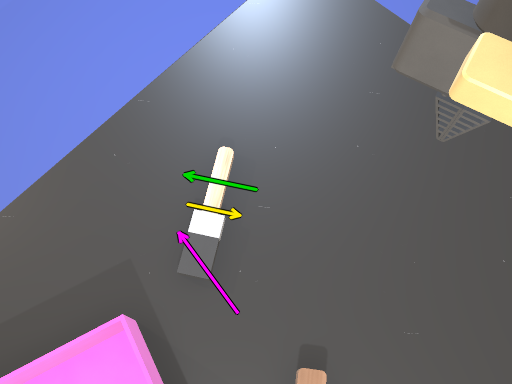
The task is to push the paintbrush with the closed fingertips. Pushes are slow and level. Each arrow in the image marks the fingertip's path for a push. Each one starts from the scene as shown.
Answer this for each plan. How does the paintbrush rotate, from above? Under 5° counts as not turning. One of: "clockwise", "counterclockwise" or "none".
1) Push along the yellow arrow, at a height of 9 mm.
clockwise
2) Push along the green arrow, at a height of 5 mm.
counterclockwise
